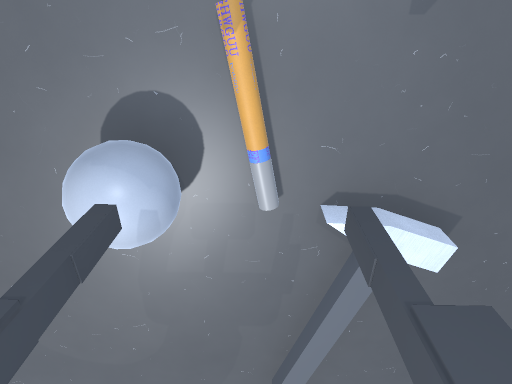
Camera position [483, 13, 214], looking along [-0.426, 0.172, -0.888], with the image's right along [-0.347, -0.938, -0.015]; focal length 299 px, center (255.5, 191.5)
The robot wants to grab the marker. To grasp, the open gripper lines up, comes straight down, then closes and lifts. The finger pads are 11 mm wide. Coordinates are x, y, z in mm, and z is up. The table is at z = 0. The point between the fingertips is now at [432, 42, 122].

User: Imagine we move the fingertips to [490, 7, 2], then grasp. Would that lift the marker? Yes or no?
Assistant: Yes
